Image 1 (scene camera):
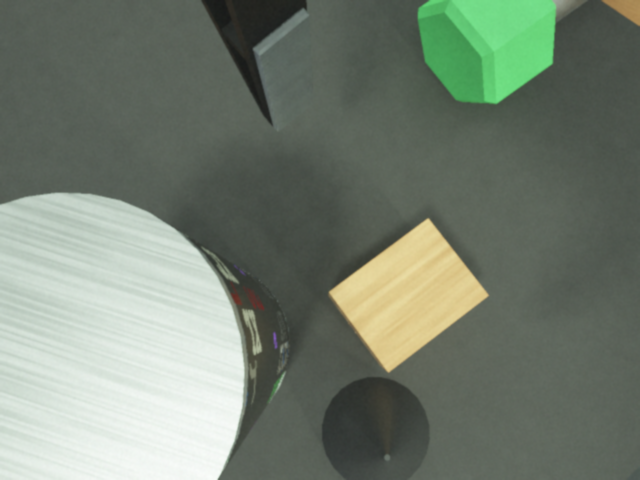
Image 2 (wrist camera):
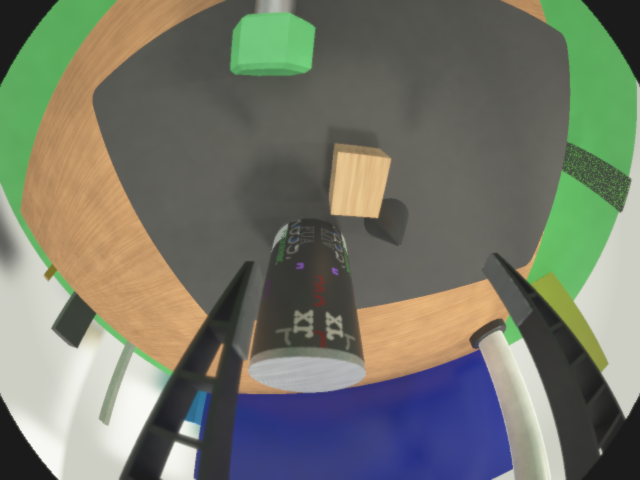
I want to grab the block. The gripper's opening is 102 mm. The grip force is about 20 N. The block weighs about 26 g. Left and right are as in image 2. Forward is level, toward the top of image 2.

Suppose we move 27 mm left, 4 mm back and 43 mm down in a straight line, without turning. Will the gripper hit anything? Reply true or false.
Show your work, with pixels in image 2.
Path of the gripper's tip: (390, 268) to (319, 219)
Height above the table: 102 mm to 58 mm
Nothing is in the way.
Answer: false
